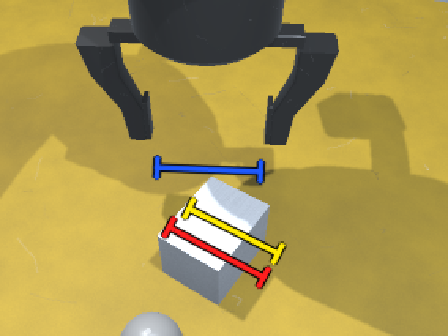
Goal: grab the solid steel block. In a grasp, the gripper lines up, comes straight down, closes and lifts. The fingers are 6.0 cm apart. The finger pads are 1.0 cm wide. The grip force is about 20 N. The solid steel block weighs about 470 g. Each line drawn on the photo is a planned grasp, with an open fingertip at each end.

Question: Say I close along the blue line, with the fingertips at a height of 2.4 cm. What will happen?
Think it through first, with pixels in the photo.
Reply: Open fingertips: [157, 167] and [260, 171]
Way in: clear.
Between the pads: nothing. They close 1.1 cm to the side of it.
Answer: The fingers miss it, and close on air.
